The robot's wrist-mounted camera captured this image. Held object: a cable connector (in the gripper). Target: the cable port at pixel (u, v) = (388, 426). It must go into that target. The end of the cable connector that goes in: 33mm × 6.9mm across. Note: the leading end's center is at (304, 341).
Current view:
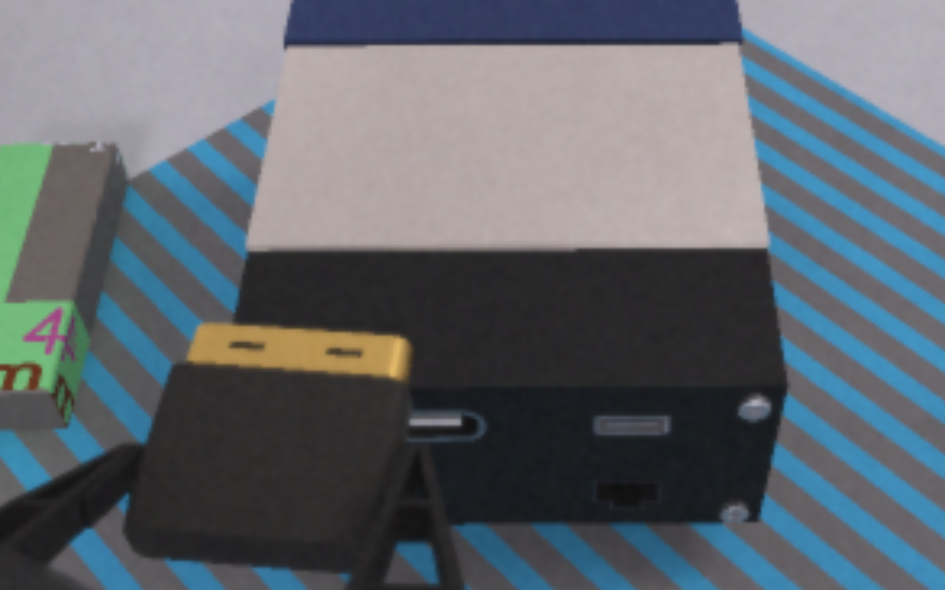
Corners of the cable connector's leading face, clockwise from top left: (193, 320), (410, 336), (414, 362), (203, 347)
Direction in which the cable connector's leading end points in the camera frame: [0.09, -0.78, 0.62]
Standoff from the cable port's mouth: 13.5 mm
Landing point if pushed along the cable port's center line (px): (315, 274)
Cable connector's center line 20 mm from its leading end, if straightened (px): (287, 453)
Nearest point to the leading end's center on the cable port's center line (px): (381, 490)

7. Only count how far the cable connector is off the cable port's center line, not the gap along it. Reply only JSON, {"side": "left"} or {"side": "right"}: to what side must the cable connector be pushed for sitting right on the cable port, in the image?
{"side": "right"}

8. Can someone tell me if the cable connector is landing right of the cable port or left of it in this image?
It's landing left of it.

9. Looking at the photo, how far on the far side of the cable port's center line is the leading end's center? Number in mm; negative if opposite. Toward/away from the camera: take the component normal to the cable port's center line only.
-39.8

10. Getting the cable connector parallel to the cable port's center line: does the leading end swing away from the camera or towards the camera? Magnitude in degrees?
4° away

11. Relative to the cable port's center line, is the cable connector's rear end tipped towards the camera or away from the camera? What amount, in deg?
4° away

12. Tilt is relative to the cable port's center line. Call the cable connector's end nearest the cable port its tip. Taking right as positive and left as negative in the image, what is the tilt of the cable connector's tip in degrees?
5°

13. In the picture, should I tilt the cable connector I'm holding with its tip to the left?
Yes
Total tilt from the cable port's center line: 6°
